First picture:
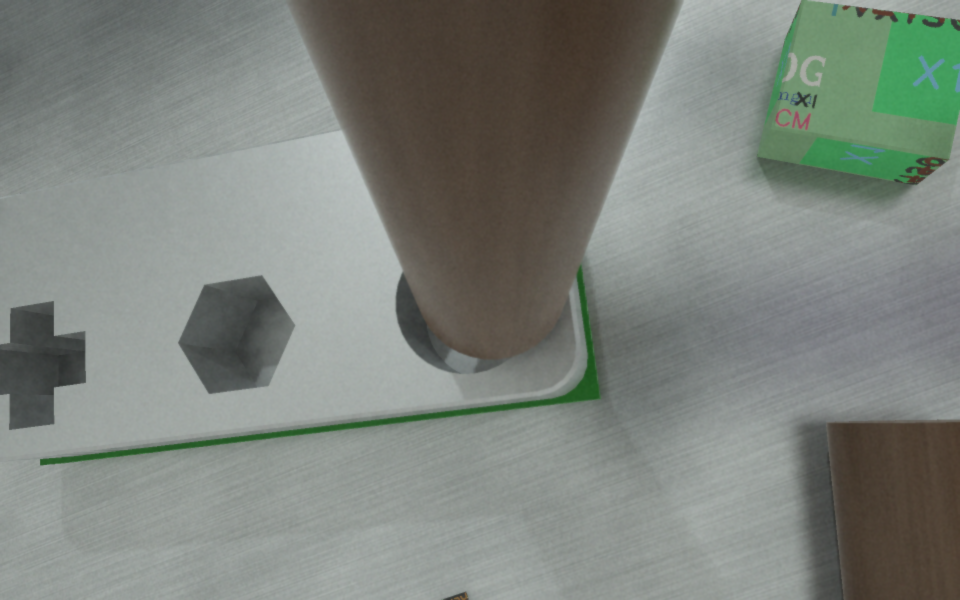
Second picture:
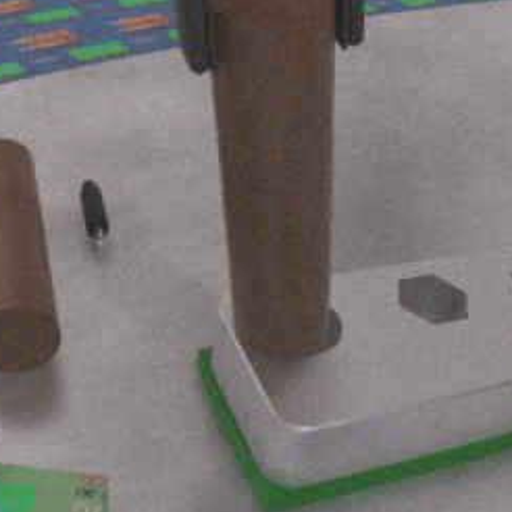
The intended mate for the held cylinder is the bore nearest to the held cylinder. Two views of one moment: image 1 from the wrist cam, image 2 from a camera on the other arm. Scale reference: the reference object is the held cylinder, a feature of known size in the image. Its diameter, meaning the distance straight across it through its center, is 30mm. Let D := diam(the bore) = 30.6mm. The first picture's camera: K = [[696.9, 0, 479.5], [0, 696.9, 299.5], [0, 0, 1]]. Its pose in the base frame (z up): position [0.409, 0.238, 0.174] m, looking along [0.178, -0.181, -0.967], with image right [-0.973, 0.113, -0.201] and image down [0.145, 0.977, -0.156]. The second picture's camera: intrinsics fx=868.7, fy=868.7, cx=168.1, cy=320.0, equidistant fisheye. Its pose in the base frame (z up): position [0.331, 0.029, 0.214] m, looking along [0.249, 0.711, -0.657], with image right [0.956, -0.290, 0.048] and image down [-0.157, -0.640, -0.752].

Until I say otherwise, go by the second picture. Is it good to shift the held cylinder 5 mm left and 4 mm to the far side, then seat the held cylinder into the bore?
Not yet. That move goes the wrong way. Tilt the held cylinder's back end 7.3 degrees right and 9.3 degrees to the far side, pivoting on its tip. Shift the held cylinder 5 mm right and 4 mm to the far side. Then guide it straight in.
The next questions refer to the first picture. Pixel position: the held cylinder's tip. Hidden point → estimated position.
(491, 285)
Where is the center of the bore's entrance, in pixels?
(466, 299)
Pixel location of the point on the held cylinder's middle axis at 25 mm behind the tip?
(490, 244)
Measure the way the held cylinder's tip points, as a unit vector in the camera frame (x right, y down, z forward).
[0.02, 0.25, 0.97]
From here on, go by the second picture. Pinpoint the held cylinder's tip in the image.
(281, 321)
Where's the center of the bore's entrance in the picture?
(295, 322)
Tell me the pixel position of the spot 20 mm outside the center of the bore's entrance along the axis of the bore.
(305, 273)
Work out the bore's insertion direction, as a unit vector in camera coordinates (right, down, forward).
[-0.05, 0.75, 0.66]
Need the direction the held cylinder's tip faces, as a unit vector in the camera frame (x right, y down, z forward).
[0.11, 0.66, 0.74]
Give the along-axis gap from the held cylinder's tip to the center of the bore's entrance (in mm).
3
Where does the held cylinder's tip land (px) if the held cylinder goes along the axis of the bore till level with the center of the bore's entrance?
(279, 328)
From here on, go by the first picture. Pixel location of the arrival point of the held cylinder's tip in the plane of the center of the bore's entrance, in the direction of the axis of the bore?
(494, 288)
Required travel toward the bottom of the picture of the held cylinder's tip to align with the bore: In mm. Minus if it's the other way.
2
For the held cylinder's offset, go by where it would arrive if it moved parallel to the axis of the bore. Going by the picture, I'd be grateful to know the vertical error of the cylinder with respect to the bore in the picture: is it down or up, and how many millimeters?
Up, 2 mm
